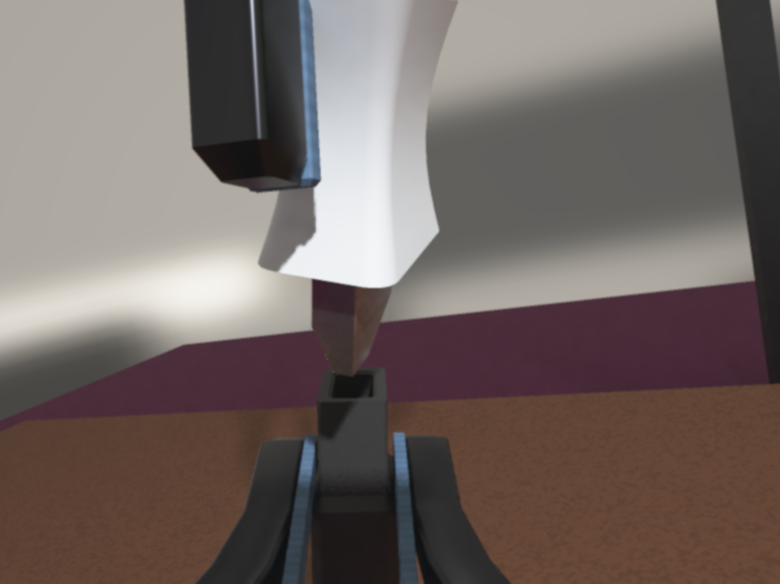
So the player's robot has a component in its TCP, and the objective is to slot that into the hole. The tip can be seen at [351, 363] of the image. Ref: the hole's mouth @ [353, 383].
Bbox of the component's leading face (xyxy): [333, 350, 369, 376]
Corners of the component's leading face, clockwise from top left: [351, 350], [369, 353], [352, 376], [333, 372]
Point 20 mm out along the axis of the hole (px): [350, 254]
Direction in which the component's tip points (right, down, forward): [-0.05, 0.92, 0.38]
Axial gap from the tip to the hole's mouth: 0.012 m
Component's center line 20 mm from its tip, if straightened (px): [347, 168]
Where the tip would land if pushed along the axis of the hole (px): [354, 472]

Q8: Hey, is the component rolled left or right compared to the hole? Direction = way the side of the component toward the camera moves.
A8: Left

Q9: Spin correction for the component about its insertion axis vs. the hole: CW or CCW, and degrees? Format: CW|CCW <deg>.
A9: CCW 19

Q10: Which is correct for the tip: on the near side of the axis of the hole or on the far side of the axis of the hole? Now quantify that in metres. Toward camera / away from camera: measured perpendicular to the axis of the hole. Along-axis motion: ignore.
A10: 0.032 m to the near side

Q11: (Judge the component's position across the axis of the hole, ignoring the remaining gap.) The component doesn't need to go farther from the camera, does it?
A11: Yes, it does.

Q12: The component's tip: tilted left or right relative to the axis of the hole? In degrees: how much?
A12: 3 deg left

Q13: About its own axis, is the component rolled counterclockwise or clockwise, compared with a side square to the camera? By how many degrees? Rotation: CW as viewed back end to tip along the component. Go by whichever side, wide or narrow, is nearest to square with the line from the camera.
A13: 19 deg clockwise

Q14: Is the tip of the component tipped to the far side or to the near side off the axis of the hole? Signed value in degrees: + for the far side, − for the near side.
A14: 14

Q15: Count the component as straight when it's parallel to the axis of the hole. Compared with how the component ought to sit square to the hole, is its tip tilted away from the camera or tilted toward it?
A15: Away from the camera
